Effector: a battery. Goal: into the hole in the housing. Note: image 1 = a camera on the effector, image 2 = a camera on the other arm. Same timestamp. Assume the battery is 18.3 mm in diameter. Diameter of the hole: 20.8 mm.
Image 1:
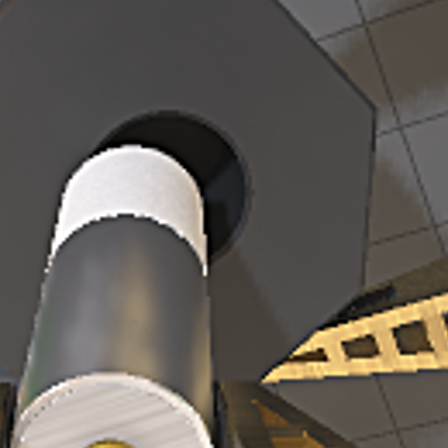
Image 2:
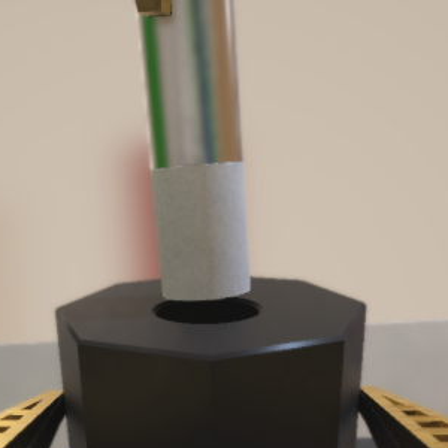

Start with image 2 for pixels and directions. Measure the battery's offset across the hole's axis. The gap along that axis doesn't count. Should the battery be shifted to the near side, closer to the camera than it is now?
Yes

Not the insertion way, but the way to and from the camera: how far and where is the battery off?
4.9 mm too far from the camera

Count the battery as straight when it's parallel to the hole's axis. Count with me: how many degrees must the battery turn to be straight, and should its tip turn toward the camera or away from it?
4 degrees, away from the camera.

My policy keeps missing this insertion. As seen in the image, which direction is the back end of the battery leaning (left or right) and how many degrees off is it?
Left, 3 degrees
